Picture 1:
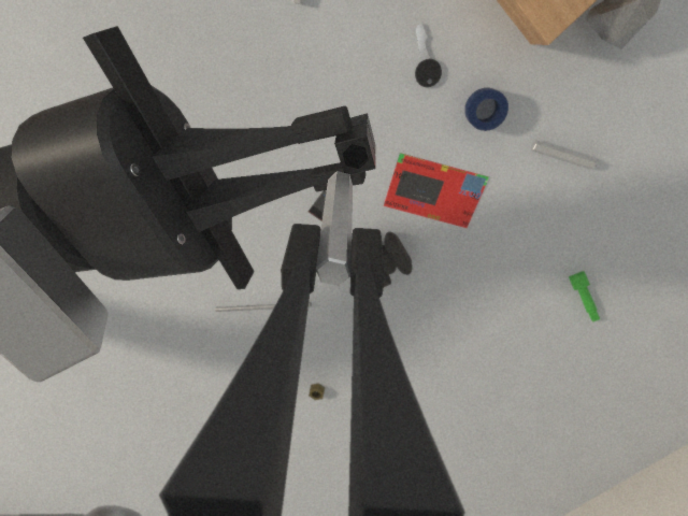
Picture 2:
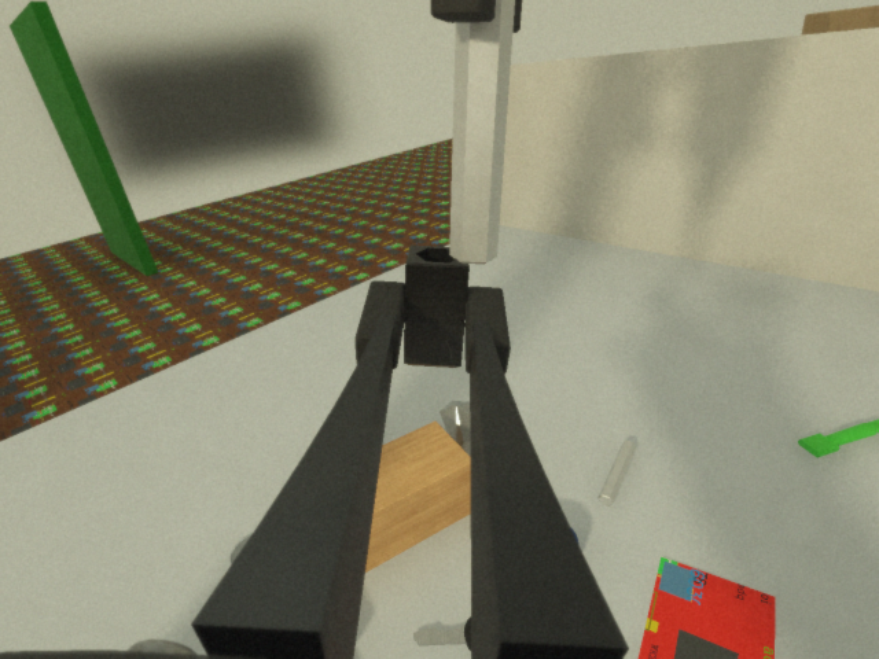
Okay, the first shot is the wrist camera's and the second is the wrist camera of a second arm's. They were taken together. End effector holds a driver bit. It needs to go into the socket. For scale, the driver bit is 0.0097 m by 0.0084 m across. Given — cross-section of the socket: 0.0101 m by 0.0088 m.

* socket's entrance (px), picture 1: [355, 156]
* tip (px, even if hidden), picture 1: [340, 182]
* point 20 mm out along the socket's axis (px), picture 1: [353, 181]
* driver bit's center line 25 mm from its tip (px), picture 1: [337, 214]
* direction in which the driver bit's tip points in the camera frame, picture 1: [0.03, -0.58, 0.82]
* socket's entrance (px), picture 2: [438, 255]
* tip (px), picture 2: [473, 258]
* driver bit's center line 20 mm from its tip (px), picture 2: [478, 154]
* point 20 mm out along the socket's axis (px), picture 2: [443, 160]
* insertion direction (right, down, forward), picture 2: [-0.05, 0.88, 0.48]
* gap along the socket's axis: 2.6 mm
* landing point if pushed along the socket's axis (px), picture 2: [472, 270]
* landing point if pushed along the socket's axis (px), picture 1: [340, 178]
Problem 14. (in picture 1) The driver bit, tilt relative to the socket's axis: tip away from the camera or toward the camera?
away
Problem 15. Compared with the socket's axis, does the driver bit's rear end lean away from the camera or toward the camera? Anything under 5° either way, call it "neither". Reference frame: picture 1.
neither
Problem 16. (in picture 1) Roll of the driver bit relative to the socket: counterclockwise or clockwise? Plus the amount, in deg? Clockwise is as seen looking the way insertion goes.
1.3° clockwise
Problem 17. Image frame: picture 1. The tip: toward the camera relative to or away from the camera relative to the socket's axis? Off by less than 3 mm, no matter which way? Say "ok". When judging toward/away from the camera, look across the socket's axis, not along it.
away
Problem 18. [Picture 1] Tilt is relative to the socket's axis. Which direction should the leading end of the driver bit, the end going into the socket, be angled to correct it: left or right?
right
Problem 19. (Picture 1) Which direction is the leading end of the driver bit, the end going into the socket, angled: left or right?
left
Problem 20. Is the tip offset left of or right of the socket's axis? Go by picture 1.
left
